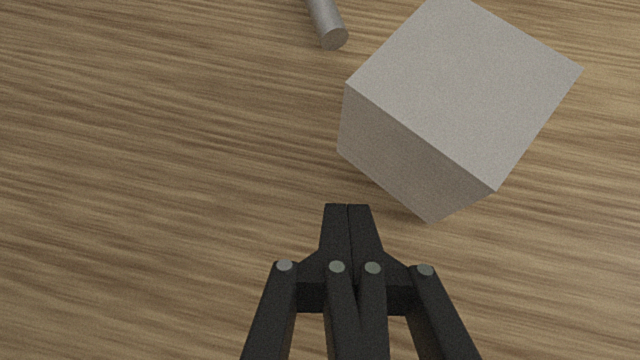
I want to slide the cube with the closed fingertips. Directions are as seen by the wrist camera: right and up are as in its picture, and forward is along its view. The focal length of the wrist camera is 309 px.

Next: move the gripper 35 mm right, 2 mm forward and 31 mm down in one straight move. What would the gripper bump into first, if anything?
Nothing
